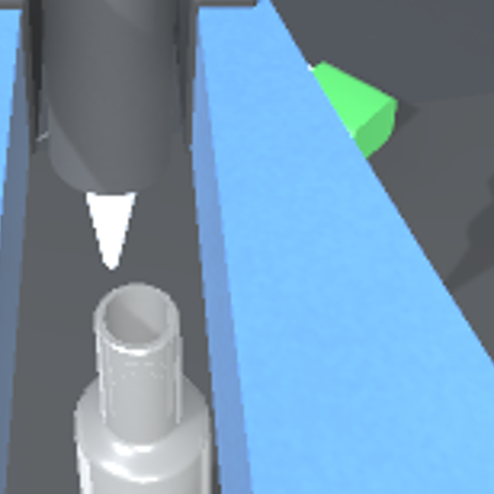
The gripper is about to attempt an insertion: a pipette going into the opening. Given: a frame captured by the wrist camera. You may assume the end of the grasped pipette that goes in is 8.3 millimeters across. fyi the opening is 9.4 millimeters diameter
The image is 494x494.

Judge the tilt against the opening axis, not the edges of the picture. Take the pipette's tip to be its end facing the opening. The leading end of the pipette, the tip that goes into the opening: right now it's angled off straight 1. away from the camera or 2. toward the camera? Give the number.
1
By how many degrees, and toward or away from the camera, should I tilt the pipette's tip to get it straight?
2 degrees, toward the camera.
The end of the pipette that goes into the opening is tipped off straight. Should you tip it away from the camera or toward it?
toward
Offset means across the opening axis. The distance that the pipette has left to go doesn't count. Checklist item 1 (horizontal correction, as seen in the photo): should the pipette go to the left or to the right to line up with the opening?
Right
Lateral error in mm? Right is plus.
-3.1 mm
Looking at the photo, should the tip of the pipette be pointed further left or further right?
It should be pointed further right.
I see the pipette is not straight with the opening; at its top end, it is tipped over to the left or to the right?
It is tipped to the right.
